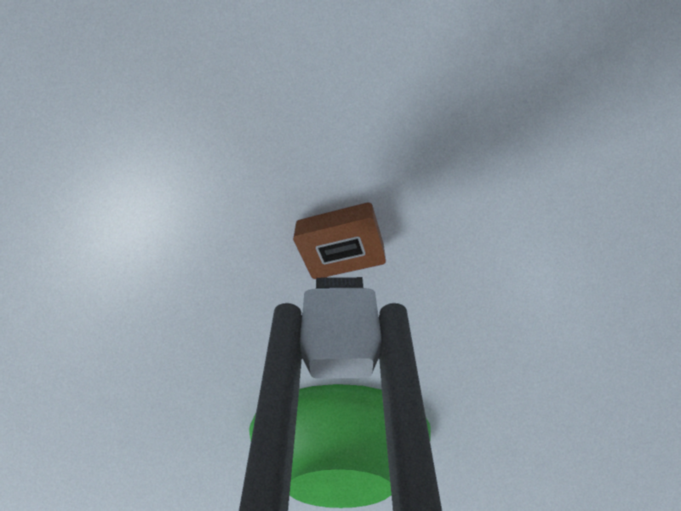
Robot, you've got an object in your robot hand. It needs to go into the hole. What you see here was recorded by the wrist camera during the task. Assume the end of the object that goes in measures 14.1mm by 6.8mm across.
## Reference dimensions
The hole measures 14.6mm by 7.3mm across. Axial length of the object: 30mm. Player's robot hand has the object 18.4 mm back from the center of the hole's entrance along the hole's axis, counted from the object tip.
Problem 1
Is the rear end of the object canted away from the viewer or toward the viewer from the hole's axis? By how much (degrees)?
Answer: Toward, 1°
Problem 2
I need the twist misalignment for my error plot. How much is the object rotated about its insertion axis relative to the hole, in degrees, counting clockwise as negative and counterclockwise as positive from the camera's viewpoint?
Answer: -17°
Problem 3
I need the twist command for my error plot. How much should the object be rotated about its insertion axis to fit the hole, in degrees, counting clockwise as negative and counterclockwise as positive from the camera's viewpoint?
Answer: 17°
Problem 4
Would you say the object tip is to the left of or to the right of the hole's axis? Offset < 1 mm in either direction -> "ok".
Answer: ok
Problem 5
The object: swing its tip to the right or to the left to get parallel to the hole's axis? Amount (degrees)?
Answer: Right, 1°
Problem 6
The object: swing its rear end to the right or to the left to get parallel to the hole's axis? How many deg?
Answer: Left, 1°
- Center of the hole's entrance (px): [340, 250]
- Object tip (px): [339, 284]
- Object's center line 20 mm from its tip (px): [340, 336]
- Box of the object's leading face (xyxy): [316, 276, 362, 293]
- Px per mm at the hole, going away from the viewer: 2.2
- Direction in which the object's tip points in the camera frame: [-0.02, -0.62, 0.78]
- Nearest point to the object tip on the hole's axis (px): [340, 288]
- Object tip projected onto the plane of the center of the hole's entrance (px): [339, 247]
